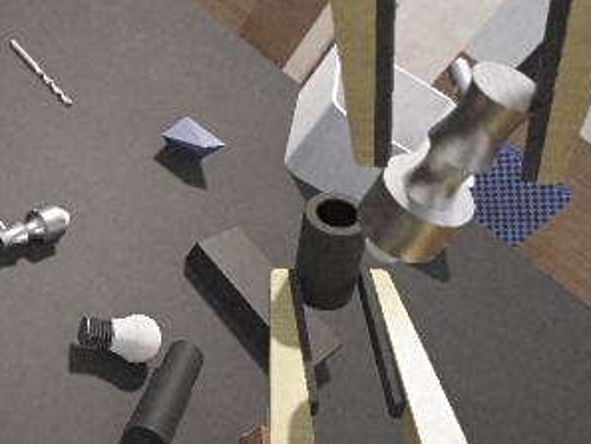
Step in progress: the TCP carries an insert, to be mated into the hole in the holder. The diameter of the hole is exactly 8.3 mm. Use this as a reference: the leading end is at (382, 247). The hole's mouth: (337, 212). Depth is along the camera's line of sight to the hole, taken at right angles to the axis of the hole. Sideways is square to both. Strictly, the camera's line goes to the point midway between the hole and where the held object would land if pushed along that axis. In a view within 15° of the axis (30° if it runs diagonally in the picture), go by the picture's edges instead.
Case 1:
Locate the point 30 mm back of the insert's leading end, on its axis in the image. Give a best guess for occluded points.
(471, 134)

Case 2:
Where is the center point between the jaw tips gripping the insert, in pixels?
(452, 168)

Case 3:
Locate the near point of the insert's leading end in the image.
(380, 260)

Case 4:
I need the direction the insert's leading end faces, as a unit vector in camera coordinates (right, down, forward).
[-0.23, 0.65, 0.72]

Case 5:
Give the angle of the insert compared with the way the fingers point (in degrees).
25.9°

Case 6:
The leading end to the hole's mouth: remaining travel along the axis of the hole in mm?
1.1 mm

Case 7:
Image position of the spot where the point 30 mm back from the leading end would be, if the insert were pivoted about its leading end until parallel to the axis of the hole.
(418, 117)

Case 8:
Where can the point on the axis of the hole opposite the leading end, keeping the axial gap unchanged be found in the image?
(338, 208)

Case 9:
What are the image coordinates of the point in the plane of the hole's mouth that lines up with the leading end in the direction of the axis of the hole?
(381, 251)

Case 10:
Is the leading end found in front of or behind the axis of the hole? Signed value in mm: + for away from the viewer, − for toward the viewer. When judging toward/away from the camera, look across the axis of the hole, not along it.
-7.9

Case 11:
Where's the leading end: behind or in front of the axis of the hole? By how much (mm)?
In front, 7.9 mm

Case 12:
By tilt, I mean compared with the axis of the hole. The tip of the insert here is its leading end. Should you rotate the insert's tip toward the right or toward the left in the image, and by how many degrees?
Toward the right, 16.1°

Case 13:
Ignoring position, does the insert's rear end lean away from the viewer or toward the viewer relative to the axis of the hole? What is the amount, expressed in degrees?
Toward, 0.4°

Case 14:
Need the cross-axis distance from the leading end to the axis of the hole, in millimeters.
12.6 mm
